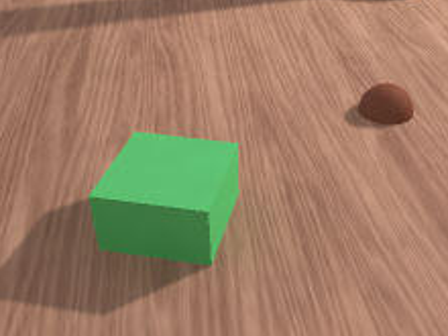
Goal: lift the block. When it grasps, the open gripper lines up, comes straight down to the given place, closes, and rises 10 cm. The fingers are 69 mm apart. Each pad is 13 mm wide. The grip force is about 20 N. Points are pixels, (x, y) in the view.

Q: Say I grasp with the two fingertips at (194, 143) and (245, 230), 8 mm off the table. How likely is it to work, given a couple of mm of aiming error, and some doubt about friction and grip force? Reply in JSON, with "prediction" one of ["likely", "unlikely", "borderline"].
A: {"prediction": "unlikely"}
